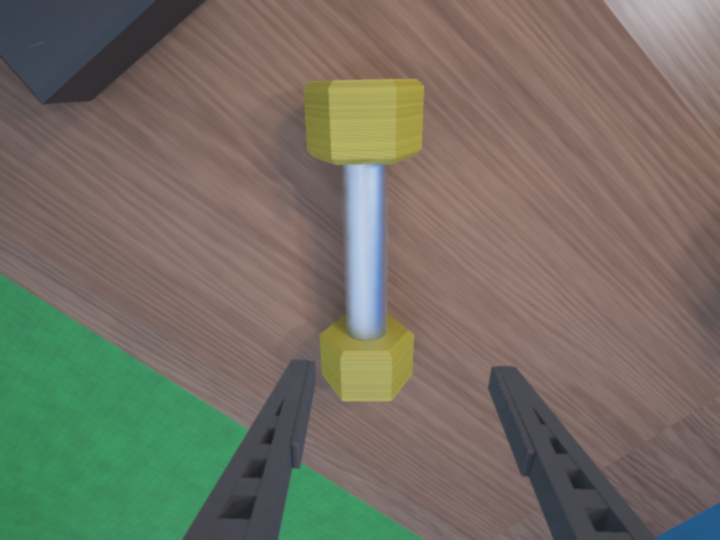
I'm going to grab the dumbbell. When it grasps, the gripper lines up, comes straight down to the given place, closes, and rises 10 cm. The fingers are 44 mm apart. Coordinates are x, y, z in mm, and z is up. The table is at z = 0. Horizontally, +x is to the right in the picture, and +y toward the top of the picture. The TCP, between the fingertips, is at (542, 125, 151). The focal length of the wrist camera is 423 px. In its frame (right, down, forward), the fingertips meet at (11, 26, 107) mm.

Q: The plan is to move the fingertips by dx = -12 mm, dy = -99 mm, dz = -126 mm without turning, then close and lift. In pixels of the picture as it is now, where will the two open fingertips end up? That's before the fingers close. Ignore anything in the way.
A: (327, 374) and (398, 376)

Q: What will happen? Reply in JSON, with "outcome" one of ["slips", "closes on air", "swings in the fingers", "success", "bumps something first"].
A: {"outcome": "bumps something first"}

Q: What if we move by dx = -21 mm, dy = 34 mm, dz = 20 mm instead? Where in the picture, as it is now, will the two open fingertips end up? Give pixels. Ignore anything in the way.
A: (178, 285) and (423, 292)

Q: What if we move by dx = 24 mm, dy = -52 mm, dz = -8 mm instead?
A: (400, 488) and (538, 492)

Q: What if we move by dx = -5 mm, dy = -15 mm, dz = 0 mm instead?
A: (300, 416) and (464, 421)

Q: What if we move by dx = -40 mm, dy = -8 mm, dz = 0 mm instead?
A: (165, 395) and (332, 400)
